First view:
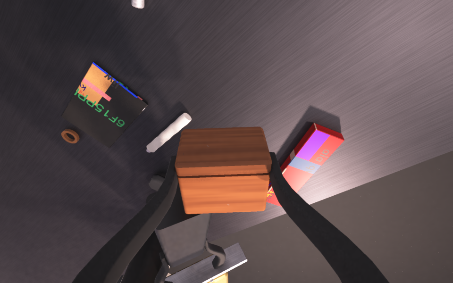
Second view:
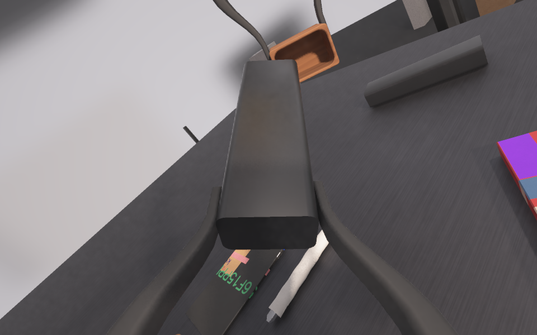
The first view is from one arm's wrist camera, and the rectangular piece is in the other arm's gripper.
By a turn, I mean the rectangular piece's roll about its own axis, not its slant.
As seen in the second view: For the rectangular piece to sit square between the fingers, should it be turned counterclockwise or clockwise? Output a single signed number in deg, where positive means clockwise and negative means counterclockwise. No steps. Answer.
0.8
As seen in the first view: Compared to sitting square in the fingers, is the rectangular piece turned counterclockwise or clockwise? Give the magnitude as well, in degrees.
clockwise, 0.8°
